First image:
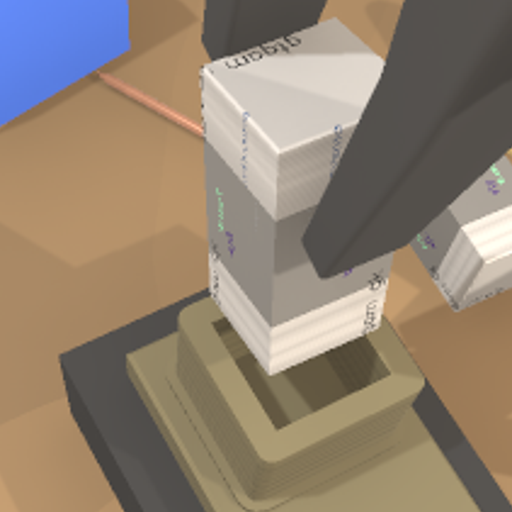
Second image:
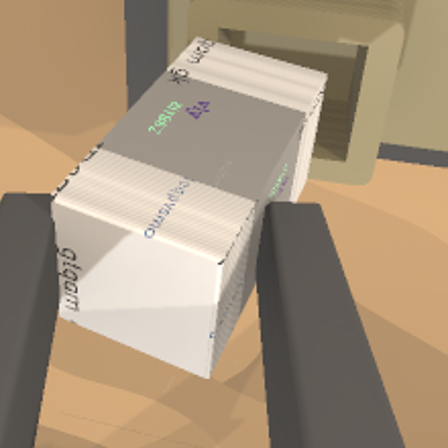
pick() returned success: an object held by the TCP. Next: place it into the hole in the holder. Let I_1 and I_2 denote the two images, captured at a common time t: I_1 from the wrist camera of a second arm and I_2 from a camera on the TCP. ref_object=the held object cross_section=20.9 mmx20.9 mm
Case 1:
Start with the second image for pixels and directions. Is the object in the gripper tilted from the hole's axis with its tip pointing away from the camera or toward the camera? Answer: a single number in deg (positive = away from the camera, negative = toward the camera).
0
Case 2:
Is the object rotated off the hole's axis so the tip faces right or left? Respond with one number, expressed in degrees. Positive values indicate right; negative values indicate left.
14
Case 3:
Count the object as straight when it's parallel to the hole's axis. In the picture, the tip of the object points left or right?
right
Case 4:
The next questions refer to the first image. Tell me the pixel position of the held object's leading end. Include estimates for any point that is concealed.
(292, 313)
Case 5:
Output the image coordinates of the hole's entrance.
(300, 348)
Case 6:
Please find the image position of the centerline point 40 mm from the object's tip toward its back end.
(308, 84)
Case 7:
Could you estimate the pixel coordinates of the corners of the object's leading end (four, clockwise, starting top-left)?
(213, 297), (313, 256), (375, 329), (270, 375)
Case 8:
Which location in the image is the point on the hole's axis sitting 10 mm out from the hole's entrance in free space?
(311, 316)
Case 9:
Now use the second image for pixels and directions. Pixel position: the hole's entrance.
(285, 98)
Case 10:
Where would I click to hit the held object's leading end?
(254, 109)
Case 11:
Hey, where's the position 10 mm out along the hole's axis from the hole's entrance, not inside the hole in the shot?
(279, 135)
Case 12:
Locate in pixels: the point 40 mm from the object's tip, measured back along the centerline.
(134, 288)
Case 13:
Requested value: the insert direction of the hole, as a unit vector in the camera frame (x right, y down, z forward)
[0.16, -0.57, 0.81]
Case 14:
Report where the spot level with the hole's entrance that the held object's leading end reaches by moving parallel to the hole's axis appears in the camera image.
(257, 93)
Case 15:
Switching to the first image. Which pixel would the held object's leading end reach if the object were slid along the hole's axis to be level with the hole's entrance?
(288, 327)
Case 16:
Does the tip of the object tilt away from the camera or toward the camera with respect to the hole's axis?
Toward
